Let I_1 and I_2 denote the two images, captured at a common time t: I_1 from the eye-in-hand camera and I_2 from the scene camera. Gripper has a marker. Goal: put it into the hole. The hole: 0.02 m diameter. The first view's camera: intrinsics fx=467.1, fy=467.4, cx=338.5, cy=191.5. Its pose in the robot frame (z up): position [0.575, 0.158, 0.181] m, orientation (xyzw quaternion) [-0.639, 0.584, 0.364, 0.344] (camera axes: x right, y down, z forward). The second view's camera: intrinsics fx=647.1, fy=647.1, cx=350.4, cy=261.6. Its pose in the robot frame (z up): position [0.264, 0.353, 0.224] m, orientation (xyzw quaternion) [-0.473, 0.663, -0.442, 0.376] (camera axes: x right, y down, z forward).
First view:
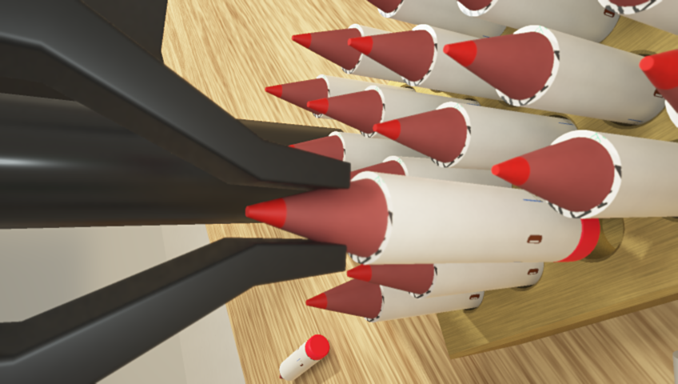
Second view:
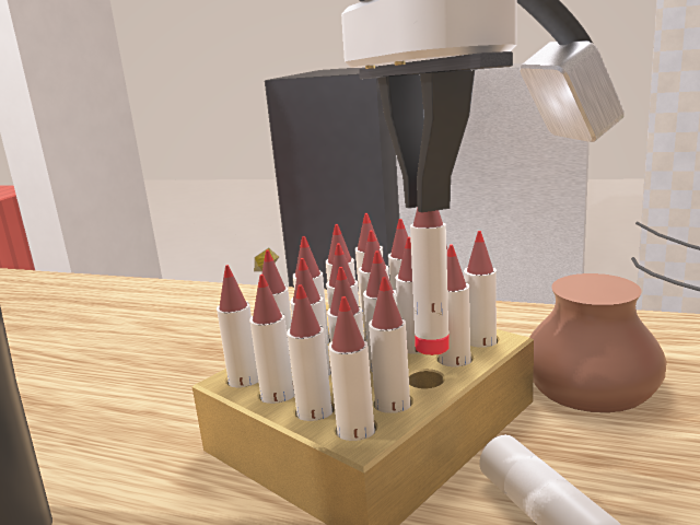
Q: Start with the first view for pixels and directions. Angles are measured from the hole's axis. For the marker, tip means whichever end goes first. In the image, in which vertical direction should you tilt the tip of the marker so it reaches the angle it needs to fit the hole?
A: Up

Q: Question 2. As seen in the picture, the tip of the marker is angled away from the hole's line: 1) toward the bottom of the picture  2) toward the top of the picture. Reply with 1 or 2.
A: 1

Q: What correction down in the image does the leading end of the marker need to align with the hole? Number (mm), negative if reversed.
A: 0

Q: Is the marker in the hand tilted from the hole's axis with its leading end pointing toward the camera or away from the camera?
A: Away

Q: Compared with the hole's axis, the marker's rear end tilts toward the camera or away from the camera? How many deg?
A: 2 degrees toward

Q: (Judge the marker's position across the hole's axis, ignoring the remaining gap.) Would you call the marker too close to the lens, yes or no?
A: Yes

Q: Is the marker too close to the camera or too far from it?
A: Too close

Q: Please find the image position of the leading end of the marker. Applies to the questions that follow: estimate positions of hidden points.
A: [568, 228]

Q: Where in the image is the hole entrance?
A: [587, 226]

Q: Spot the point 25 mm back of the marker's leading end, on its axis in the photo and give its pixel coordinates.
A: [509, 225]

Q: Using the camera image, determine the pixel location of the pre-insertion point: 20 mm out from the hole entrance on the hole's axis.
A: [544, 227]

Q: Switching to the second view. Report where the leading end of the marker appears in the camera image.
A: [432, 349]

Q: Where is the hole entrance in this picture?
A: [425, 378]

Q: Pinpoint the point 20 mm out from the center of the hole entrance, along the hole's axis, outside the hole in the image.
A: [423, 345]

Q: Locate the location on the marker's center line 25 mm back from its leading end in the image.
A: [430, 305]

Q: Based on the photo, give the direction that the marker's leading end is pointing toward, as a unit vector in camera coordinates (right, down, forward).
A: [0.07, 0.96, 0.26]

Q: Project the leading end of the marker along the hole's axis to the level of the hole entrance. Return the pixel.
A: [433, 376]

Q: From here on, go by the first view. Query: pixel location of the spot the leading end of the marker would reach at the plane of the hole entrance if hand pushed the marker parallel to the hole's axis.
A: [604, 226]
